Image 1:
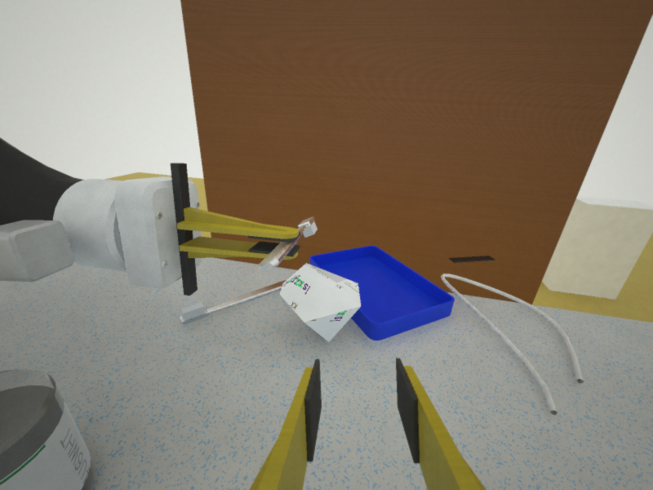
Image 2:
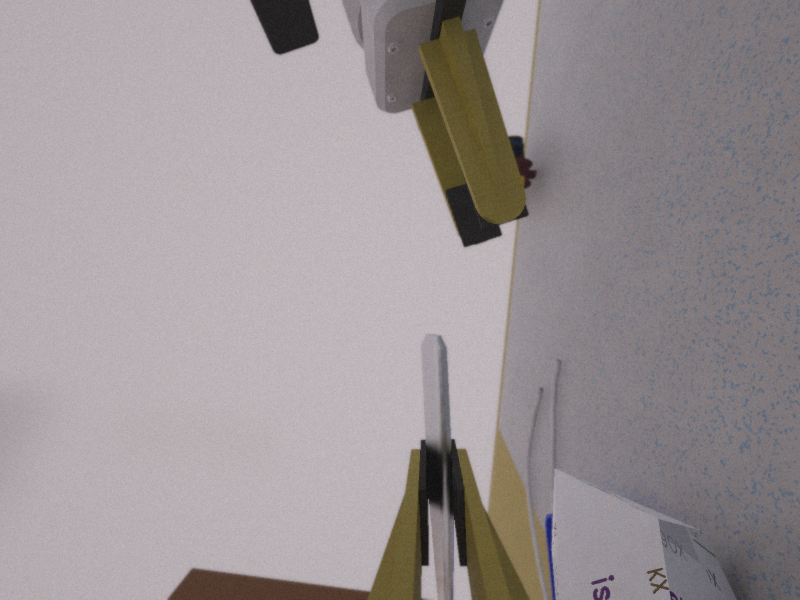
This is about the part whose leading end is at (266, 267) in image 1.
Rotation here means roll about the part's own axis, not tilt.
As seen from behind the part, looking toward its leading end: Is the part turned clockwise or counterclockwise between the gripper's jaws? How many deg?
26° clockwise
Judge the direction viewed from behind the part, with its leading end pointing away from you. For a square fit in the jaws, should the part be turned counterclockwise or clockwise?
Counterclockwise
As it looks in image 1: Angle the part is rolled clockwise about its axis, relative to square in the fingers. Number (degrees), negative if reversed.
-26
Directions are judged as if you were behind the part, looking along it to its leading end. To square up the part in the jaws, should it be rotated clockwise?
No
